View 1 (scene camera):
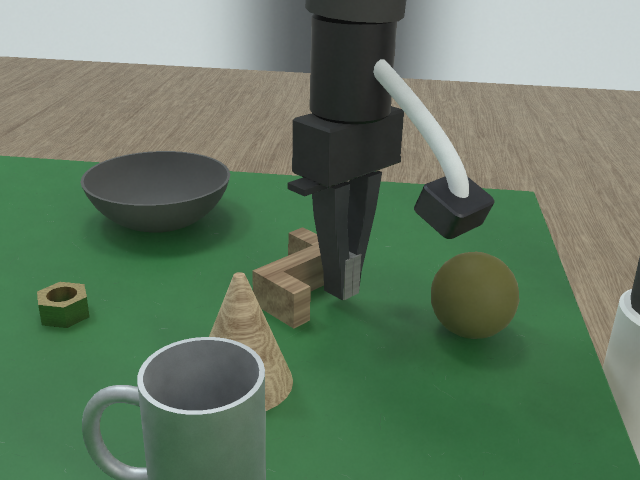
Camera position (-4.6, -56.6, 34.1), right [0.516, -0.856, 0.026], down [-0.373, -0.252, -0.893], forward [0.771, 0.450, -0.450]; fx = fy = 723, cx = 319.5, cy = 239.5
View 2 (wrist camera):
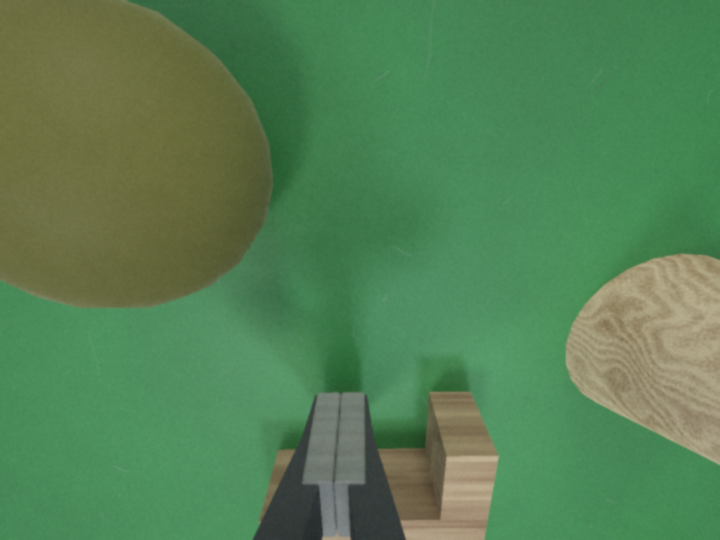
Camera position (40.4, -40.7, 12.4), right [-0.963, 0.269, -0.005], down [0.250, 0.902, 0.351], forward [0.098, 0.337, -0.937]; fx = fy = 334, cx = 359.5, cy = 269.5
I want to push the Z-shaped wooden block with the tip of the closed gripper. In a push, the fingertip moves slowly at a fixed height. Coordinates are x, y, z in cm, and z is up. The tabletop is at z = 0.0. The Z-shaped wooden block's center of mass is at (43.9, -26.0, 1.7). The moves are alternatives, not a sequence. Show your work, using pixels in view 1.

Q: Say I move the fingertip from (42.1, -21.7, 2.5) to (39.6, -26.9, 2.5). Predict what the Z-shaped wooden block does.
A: Center of mass: (298, 274)
Path: (248, 261) to (280, 289)
Looking along the push, its line passes 3.5 cm right of the center of mass.
Pushing on the right turns it counterclockwise.
Answer: It slides, and turns counterclockwise by about 35° (seen from above).

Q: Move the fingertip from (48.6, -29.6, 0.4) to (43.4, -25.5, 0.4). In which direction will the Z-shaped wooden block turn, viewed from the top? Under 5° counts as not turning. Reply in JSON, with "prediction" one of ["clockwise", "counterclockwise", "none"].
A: Center of mass: (298, 274)
Path: (356, 276) to (289, 287)
Looking along the push, its line passes 0.1 cm right of the center of mass.
The fingertip meets that side 66° from head-on, so it slides along it, and the force ends up right of the center of mass.
That turns it counterclockwise.
Answer: {"prediction": "counterclockwise"}
